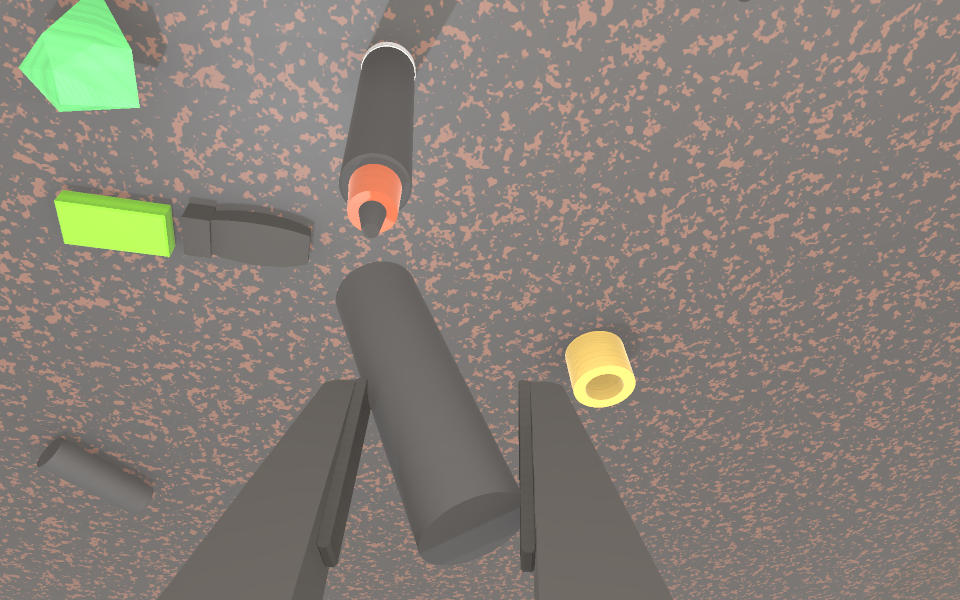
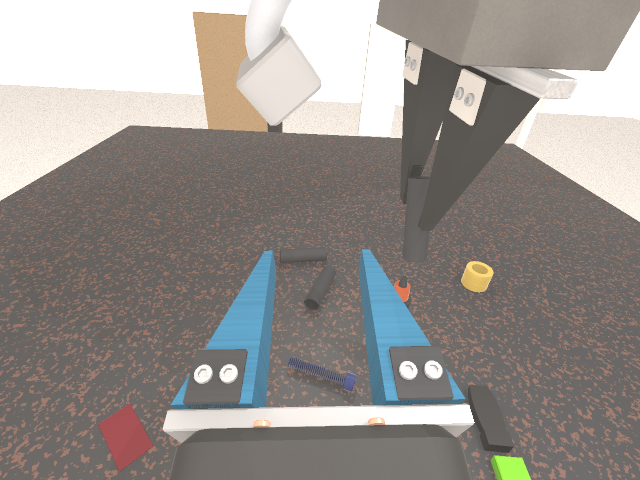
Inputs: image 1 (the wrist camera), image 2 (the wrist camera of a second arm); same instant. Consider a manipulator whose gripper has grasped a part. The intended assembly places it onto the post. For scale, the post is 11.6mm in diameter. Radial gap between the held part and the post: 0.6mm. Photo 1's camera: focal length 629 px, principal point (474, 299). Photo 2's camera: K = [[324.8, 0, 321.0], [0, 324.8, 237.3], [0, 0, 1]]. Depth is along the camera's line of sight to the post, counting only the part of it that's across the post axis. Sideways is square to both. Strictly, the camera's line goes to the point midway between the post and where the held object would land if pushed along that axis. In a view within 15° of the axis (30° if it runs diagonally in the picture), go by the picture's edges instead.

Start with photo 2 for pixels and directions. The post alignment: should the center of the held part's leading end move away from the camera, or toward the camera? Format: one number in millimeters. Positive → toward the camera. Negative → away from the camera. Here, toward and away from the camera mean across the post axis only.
3.4

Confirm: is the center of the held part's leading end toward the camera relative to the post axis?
No

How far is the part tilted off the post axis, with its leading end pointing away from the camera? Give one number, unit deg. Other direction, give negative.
-15.1

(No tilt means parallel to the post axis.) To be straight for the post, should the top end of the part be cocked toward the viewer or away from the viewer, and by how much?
Toward the viewer, 15.1°

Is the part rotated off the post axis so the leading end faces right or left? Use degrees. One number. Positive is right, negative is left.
9.0
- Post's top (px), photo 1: (370, 231)
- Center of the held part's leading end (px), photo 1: (375, 294)
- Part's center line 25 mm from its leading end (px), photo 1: (415, 387)
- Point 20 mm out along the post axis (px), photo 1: (363, 295)
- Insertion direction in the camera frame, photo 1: [-0.06, -0.65, 0.76]
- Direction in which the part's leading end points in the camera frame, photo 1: [-0.36, -0.60, 0.71]
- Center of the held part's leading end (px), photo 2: (414, 258)
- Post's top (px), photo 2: (404, 277)
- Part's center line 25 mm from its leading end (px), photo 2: (417, 220)
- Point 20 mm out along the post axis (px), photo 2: (410, 253)
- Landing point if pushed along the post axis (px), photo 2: (409, 275)
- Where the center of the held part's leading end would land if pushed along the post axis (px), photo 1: (380, 247)
